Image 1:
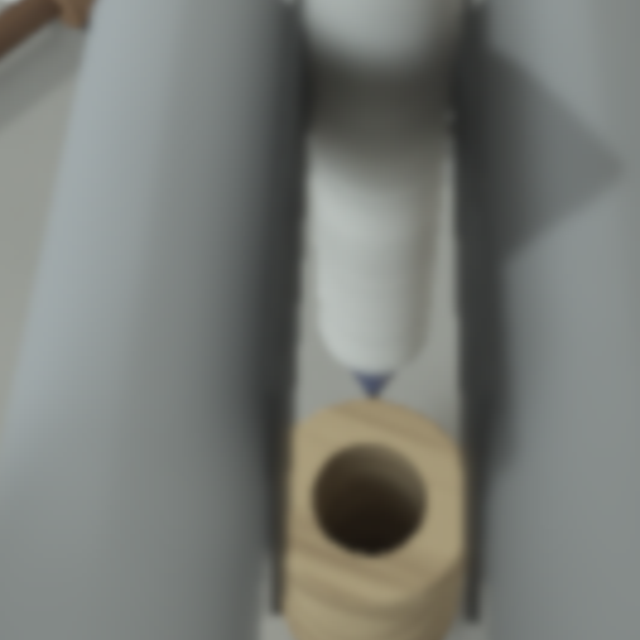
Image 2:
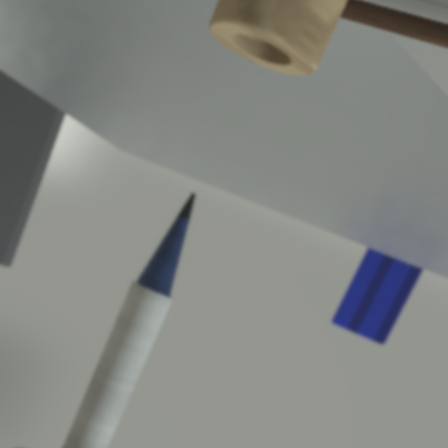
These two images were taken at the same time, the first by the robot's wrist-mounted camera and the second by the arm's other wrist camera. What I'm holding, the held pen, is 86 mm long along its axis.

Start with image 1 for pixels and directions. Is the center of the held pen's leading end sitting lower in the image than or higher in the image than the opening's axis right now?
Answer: higher
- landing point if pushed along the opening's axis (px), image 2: (254,50)
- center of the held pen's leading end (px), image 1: (373,395)
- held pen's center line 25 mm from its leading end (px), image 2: (136,326)
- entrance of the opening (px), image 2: (261,50)
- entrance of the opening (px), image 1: (369,499)
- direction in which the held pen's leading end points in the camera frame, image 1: [0.10, 0.42, 0.90]
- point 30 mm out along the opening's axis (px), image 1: (370,403)
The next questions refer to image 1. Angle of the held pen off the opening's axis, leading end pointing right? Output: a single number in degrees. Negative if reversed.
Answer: 0
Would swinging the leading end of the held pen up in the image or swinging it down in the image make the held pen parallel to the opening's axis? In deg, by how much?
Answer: 1° up
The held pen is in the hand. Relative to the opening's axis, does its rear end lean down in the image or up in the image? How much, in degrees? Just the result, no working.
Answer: 1° up
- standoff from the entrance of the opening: 24.1 mm
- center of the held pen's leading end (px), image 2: (194,193)
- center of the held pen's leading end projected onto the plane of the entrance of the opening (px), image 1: (372,472)
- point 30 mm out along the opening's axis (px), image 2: (185,228)
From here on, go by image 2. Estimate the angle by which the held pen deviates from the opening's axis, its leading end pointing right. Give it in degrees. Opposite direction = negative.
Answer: 0
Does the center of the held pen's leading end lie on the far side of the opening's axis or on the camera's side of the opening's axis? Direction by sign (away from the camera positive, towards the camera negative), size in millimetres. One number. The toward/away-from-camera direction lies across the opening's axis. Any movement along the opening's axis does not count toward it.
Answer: 2.2
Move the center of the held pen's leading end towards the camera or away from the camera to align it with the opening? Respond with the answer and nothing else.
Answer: towards
